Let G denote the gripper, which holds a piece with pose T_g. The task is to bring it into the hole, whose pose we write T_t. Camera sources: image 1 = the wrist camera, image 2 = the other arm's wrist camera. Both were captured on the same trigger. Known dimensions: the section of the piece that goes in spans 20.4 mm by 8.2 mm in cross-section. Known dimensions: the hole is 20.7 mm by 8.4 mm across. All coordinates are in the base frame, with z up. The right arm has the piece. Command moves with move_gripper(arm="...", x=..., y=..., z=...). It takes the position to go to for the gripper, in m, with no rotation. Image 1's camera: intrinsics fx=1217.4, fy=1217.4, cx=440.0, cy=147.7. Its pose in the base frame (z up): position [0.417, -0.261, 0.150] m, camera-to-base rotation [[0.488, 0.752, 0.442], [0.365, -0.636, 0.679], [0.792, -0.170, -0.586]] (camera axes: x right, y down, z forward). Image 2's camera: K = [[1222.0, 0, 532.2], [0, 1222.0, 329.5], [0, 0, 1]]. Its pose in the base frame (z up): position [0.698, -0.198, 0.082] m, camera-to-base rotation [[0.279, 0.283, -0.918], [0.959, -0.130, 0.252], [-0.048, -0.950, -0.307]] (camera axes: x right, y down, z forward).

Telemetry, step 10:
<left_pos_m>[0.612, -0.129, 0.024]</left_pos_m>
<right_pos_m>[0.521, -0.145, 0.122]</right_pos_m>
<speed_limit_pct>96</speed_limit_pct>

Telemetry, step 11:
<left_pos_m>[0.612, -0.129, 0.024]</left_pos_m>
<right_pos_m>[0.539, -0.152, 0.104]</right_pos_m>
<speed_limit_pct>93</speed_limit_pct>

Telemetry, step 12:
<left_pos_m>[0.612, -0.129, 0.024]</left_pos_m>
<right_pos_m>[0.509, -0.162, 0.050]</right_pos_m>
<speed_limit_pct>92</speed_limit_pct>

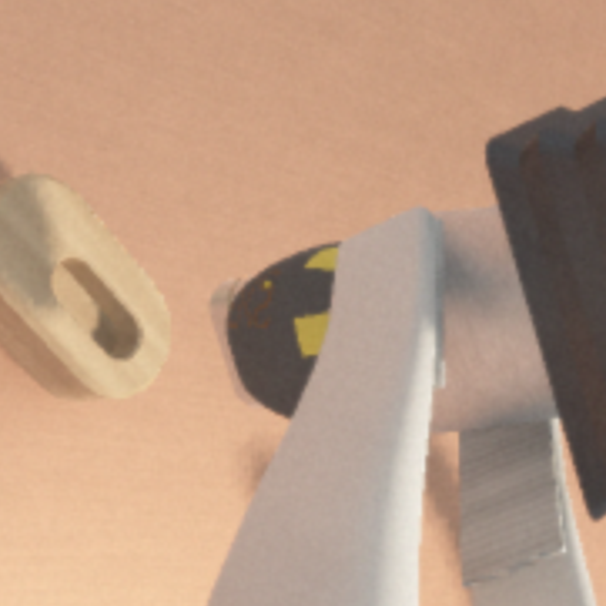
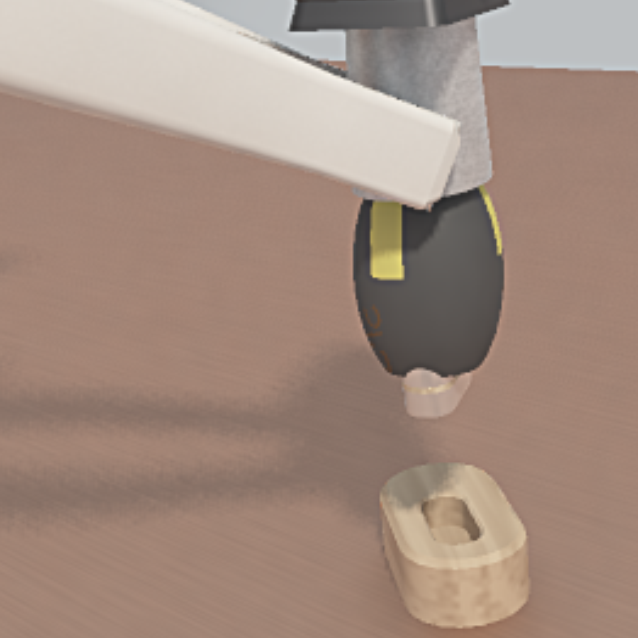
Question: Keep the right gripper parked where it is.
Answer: move_gripper(arm="right", x=0.509, y=-0.162, z=0.050)
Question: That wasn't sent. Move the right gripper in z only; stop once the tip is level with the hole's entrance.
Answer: move_gripper(arm="right", x=0.509, y=-0.162, z=0.023)
